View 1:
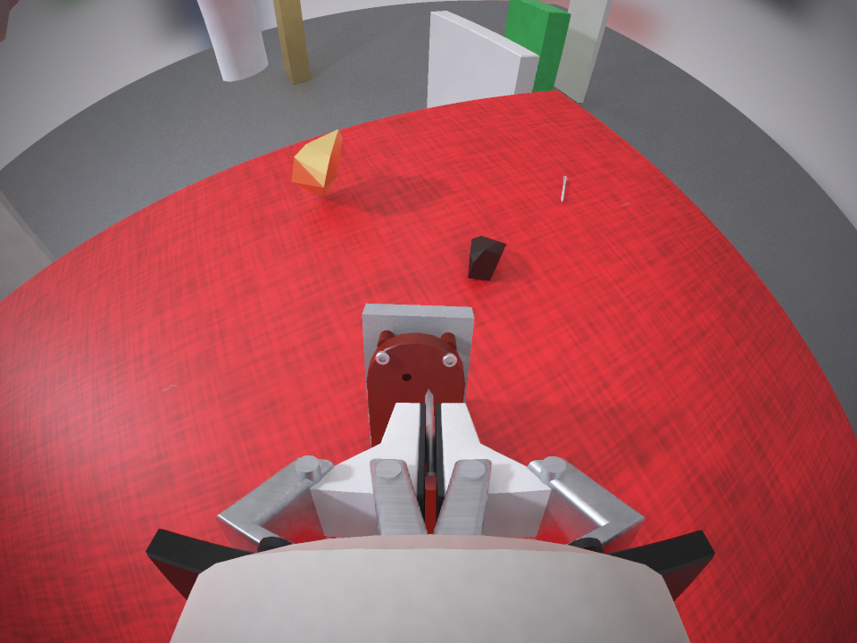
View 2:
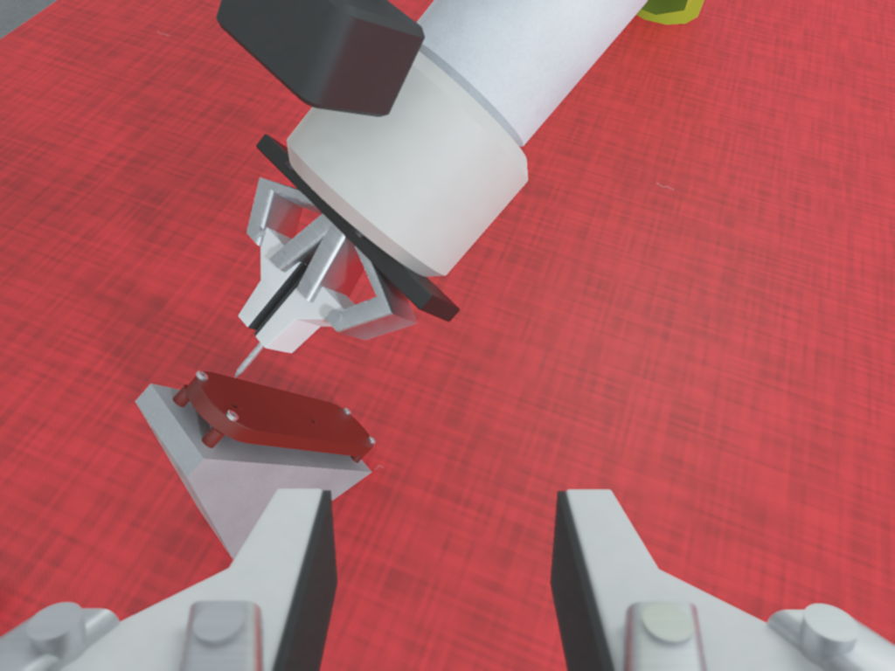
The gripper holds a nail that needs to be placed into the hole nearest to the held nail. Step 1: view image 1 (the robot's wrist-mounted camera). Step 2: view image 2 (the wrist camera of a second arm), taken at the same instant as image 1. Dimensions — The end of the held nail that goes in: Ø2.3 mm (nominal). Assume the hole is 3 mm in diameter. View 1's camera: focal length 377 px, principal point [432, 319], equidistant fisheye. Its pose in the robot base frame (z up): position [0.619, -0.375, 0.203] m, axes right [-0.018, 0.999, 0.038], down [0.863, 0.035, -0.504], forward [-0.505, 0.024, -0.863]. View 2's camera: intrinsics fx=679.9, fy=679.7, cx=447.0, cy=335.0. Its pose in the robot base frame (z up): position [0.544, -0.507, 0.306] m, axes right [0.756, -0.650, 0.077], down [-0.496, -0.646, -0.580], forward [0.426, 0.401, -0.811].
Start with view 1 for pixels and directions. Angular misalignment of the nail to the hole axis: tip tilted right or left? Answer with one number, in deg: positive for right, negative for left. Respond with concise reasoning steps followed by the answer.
Tip at [428, 389]
30 mm back along its center line: [431, 464]
If it were straight, that would be at [428, 467]
The difference has a component of 2.3 px right
At about 4.38 px/mm, that's 2.3 / 4.38 = 0.5 mm
Its tail end leans asin(0.5 / 30) = 1° that way, so its tip points left
Answer: -1
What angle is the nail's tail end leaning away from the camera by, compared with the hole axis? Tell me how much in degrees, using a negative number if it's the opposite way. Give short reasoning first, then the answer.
If it were straight, the nail would be seen about 38° from end-on
It's seen about 36° from end-on
Its tail end leans 38 - 36 = 2° toward the camera, so its tip points away from the camera
Answer: -2
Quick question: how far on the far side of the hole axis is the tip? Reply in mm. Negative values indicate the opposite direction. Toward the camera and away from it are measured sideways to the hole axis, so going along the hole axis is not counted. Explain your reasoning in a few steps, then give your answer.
View 1: tip at [428, 389], hole at [406, 377]
View 2: tip at [234, 377], hole at [233, 405]
Let g be the gap along the axis, d the offset away from view 1's camera, and s the offset to the right in view 1
s ≈ 6.8 mm
In view 1 it looks 2.9 mm out along the axis: 0.59 g + 0.81 d - 0.04 s = 2.9
In view 2 it looks 7.3 mm out along the axis: 0.94 g + 0.29 d + 0.2 s = 7.3
Solving: g = 6.6 mm, d = -0.9 mm
Answer: -0.9
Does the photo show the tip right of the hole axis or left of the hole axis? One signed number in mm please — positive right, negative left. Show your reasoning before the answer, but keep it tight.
Tip at [428, 389], hole at [406, 377]
Gap along the axis ≈ 6.6 mm
Pushed straight in, it lands at [428, 376]
Its miss has a component of 22.2 px right
Scale that way ≈ 3.26 px/mm
Offset = 22.2 / 3.26 = 6.8 mm
Answer: 6.8
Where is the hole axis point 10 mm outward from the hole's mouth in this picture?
[404, 397]
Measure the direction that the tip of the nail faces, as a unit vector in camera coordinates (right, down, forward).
[-0.02, -0.42, 0.91]
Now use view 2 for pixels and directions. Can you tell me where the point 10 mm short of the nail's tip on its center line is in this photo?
[252, 356]
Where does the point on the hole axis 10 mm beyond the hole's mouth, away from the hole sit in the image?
[252, 384]
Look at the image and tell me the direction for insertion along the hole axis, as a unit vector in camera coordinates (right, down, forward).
[-0.68, 0.73, 0.08]
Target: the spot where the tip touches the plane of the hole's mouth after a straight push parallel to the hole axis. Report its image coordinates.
[222, 391]
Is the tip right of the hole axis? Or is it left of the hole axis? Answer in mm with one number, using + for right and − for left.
-6.1
